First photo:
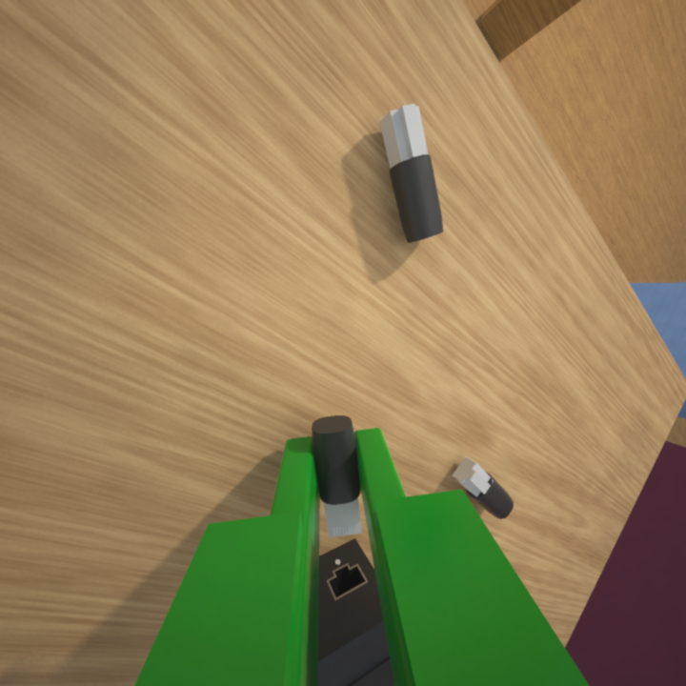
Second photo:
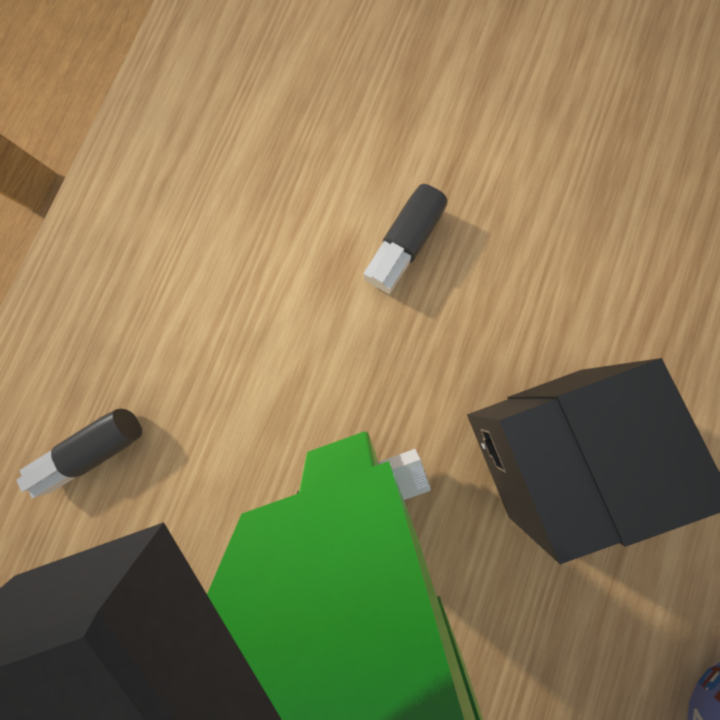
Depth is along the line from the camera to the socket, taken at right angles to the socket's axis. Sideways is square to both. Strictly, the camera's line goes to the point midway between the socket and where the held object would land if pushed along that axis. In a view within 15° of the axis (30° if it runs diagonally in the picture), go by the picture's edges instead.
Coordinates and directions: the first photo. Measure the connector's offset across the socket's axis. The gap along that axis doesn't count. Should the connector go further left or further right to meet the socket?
left
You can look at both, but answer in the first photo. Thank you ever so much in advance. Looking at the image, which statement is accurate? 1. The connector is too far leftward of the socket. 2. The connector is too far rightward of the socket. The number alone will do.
2
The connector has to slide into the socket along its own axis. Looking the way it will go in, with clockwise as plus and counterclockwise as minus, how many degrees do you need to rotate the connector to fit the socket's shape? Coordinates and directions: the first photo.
-21°
